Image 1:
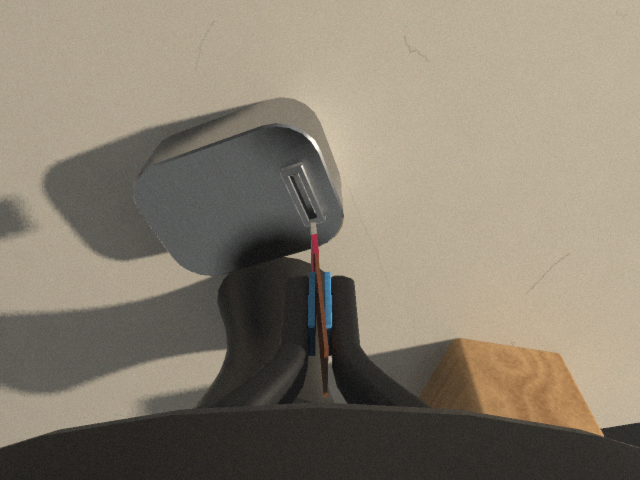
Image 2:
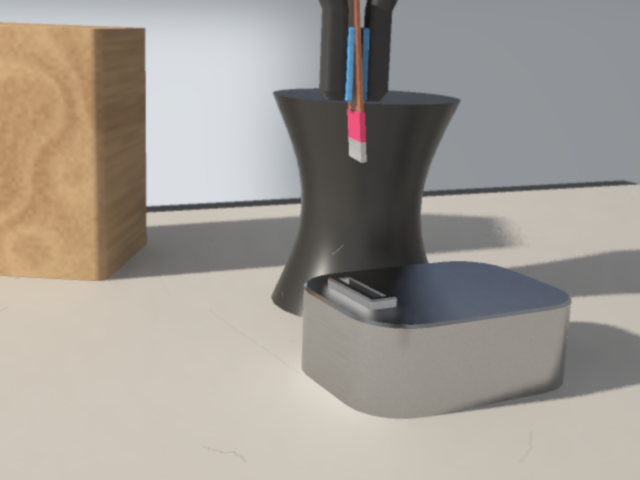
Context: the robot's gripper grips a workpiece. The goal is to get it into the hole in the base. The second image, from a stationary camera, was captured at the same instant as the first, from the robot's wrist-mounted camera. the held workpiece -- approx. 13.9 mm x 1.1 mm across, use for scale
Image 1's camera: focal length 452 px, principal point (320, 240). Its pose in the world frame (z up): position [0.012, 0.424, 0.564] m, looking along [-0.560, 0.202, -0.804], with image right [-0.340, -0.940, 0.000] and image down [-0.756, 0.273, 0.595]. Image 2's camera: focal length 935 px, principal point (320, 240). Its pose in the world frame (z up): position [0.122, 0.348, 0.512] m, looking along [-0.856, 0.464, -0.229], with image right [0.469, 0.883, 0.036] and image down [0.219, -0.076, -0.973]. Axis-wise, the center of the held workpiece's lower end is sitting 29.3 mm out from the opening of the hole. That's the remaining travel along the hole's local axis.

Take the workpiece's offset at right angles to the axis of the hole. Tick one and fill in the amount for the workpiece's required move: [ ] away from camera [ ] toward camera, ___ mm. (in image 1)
Away from camera, 5 mm

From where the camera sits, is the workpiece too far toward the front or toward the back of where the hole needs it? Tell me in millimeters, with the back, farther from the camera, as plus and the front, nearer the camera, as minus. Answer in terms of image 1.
-5 mm

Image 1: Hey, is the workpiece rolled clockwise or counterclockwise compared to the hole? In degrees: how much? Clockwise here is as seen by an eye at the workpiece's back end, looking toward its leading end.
Clockwise, 20 degrees

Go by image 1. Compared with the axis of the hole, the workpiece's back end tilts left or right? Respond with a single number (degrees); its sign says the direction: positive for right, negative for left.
4

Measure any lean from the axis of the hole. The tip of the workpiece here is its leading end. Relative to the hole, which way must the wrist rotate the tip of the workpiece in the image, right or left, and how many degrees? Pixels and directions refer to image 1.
Right, 4 degrees

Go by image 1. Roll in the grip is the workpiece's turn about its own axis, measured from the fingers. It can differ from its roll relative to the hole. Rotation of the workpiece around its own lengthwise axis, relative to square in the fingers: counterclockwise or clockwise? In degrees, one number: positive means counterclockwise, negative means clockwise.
0

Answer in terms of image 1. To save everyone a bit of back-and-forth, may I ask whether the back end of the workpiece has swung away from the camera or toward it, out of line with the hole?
Away

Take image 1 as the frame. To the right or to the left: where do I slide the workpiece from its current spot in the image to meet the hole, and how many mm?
To the left, 3 mm

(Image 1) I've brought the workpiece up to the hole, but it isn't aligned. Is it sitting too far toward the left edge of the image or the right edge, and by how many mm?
The right edge, 3 mm
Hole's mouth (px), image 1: (303, 198)
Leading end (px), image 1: (313, 247)
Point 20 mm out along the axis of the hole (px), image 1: (301, 240)
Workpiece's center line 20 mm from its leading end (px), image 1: (320, 315)
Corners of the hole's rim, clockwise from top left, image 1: (289, 176), (297, 174), (317, 218), (309, 220)
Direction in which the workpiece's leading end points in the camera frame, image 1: [-0.08, -0.63, 0.77]
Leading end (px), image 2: (357, 158)
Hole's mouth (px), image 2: (361, 286)
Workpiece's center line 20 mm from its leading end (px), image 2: (354, 61)
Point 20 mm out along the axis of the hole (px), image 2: (365, 198)
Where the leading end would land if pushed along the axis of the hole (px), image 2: (351, 293)
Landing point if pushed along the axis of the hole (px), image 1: (314, 182)
